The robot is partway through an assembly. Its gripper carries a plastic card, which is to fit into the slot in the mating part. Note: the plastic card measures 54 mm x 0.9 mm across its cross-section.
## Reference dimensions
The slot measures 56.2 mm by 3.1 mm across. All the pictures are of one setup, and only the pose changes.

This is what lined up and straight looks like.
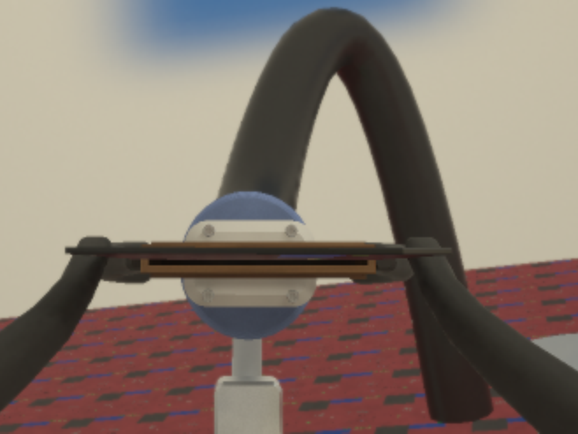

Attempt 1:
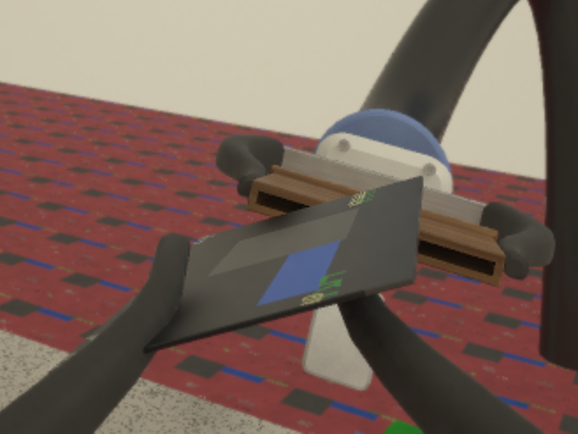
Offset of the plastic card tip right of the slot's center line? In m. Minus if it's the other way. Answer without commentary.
-0.014
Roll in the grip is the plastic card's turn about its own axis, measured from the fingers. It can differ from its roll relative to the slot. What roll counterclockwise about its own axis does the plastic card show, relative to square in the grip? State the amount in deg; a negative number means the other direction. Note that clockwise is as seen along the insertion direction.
+17
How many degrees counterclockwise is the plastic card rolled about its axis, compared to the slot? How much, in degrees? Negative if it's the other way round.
+31
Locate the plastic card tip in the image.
(309, 208)
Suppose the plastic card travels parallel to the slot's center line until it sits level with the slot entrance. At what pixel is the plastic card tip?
(312, 206)

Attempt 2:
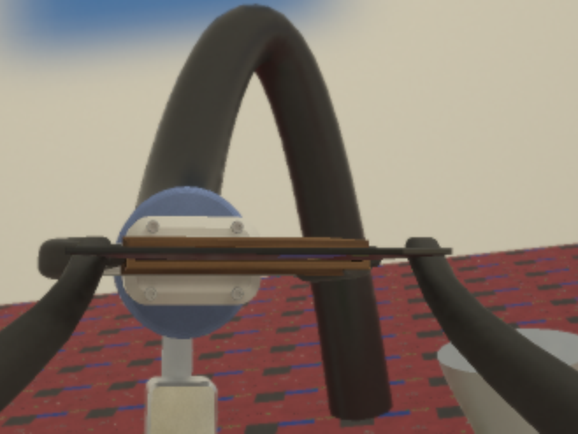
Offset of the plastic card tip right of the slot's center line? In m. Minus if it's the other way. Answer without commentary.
0.000
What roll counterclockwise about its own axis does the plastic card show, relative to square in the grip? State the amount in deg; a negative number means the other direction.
0
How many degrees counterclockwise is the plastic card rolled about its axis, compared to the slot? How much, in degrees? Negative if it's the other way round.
0
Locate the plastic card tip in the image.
(257, 257)
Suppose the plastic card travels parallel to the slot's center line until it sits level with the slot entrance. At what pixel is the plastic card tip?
(248, 258)

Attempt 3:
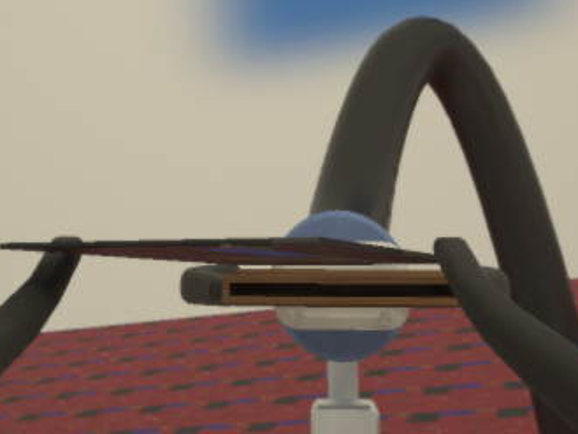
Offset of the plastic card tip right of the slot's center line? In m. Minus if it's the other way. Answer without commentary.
+0.003
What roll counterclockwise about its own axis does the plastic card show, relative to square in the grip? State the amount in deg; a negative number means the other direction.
0
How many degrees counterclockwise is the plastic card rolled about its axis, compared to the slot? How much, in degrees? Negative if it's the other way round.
0
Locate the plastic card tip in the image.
(351, 262)
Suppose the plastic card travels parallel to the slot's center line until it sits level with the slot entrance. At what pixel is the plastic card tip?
(352, 264)

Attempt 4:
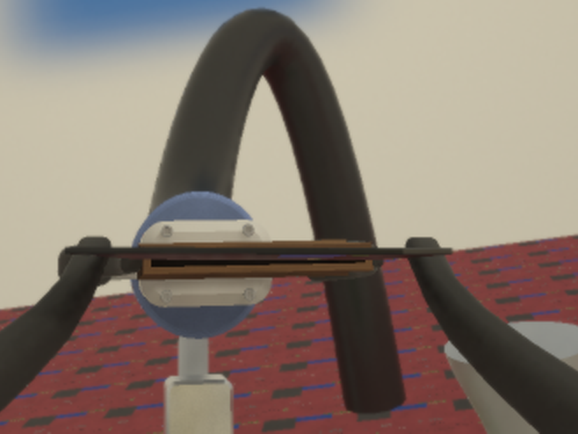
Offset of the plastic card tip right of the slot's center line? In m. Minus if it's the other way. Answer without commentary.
-0.004
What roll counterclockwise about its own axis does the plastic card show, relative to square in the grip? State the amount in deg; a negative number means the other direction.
0
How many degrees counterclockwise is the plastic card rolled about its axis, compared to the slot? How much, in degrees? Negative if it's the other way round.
-1
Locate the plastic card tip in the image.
(257, 257)
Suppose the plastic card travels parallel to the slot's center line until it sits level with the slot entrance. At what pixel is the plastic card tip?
(243, 258)

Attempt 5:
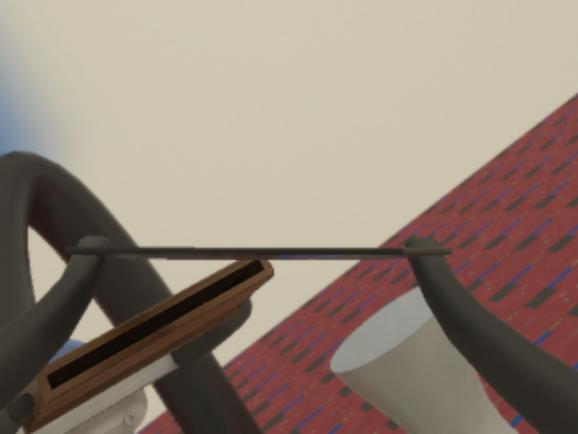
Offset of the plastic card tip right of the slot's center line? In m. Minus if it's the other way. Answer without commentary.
+0.018
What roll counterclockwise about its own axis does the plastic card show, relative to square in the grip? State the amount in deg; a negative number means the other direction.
0
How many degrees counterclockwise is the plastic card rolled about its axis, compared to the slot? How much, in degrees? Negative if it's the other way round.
-28
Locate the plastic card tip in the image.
(257, 257)
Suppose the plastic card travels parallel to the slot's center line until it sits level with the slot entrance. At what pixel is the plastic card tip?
(237, 276)

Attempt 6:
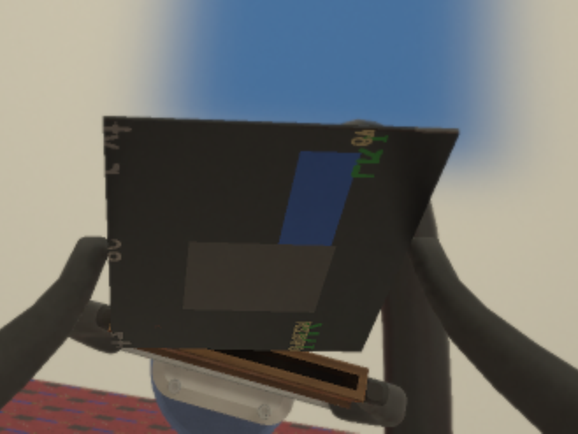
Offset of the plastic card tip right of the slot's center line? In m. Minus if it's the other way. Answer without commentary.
0.000
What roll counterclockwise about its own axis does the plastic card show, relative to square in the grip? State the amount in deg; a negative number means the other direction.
+1
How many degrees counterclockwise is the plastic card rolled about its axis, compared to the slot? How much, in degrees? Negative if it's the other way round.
+14
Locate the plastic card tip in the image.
(237, 347)
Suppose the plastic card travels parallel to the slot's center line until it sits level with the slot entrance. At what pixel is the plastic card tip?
(237, 350)
